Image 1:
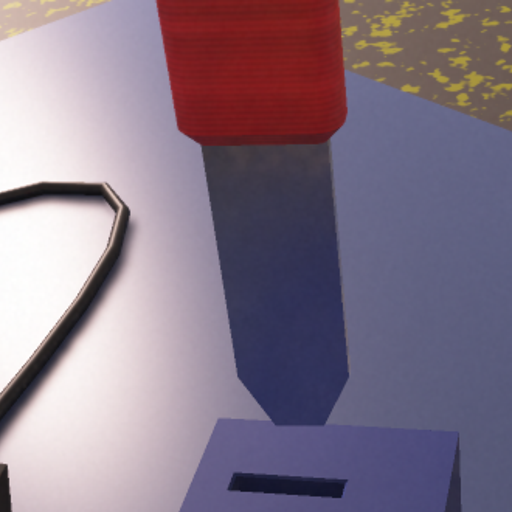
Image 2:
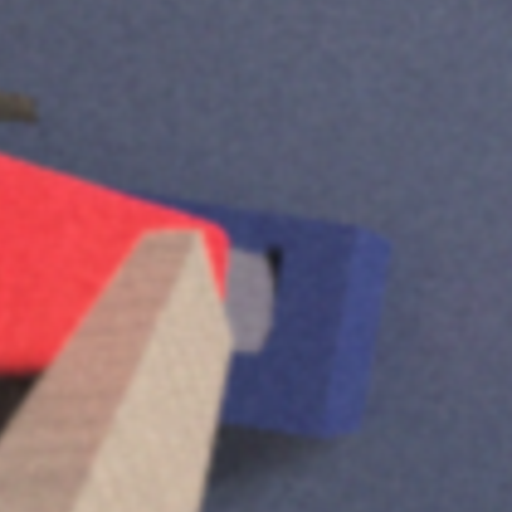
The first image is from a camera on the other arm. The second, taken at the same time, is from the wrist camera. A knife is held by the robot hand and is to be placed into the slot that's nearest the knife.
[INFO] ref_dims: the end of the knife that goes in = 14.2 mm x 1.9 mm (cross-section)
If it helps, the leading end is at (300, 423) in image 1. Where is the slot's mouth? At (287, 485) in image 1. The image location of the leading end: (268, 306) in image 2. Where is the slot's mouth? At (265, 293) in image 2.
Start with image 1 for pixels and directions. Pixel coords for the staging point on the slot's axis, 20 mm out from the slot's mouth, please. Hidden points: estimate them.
(268, 365)
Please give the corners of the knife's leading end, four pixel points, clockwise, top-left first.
(276, 421), (325, 421), (324, 425), (275, 425)
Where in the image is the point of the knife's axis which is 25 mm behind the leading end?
(279, 253)
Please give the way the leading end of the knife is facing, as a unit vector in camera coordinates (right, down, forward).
[0.05, 0.79, 0.61]
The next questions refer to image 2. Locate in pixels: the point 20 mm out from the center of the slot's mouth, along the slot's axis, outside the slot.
(224, 286)
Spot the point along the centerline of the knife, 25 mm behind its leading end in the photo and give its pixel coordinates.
(224, 300)
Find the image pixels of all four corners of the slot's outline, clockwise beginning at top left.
(264, 246), (282, 249), (266, 341), (248, 338)
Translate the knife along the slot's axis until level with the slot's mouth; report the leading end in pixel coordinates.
(283, 308)
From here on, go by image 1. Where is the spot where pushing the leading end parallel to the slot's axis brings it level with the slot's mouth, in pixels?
(307, 469)
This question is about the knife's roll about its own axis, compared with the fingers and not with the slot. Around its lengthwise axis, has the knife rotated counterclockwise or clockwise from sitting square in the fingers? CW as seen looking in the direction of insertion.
Clockwise
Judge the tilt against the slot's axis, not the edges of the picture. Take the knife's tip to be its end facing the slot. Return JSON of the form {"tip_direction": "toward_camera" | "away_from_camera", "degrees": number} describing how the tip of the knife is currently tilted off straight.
{"tip_direction": "toward_camera", "degrees": 3}
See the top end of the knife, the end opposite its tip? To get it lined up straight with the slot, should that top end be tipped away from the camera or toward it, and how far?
Toward the camera, 3 degrees.
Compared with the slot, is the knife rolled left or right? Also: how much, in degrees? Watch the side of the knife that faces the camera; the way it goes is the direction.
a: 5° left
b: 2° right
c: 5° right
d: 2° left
c
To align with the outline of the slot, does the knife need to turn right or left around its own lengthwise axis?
Left
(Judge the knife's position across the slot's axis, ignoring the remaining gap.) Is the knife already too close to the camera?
No
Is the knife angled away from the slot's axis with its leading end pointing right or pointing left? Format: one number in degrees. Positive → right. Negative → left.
-1
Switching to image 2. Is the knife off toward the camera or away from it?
toward
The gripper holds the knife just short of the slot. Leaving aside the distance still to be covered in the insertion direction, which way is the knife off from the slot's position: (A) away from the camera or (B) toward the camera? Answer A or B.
B
